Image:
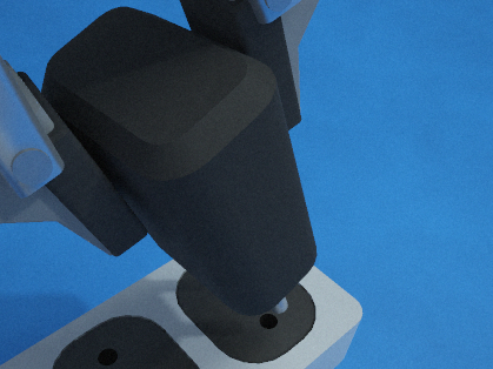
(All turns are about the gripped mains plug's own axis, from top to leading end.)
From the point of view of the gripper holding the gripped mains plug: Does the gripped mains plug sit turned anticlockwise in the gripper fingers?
yes
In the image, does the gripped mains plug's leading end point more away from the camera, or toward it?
away
